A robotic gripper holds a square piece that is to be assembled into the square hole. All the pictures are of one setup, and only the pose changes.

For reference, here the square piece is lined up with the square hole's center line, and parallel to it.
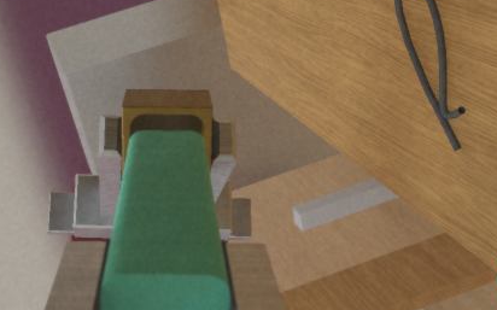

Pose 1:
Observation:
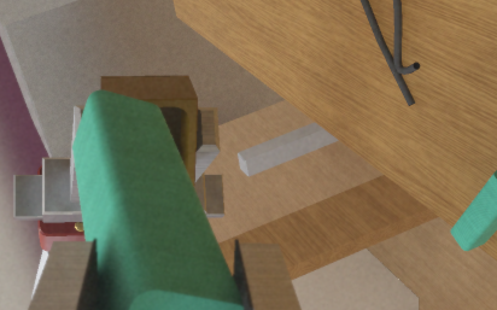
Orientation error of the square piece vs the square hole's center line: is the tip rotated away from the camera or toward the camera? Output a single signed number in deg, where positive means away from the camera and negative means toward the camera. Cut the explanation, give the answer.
-5

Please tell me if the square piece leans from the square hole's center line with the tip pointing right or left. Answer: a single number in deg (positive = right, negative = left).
-5

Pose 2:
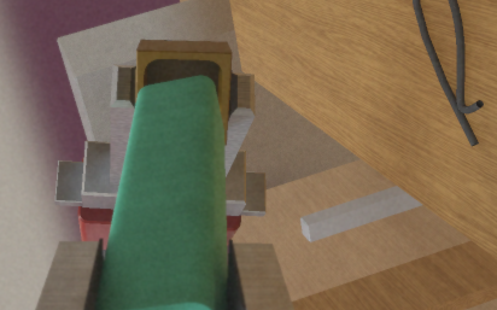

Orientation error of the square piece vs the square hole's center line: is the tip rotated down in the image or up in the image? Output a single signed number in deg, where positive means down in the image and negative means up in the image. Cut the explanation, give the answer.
-15

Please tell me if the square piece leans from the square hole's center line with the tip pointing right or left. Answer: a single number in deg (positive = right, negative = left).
2

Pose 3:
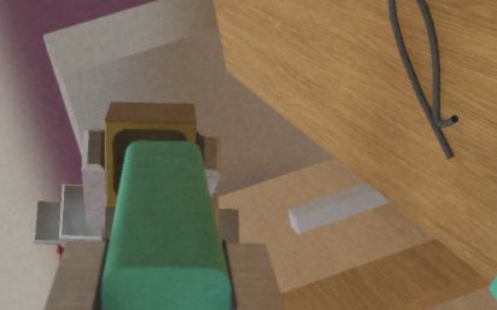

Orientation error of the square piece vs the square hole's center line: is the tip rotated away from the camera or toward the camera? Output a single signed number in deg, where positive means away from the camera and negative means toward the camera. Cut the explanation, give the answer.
3

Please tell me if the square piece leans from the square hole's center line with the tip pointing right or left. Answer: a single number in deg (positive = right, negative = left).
-1
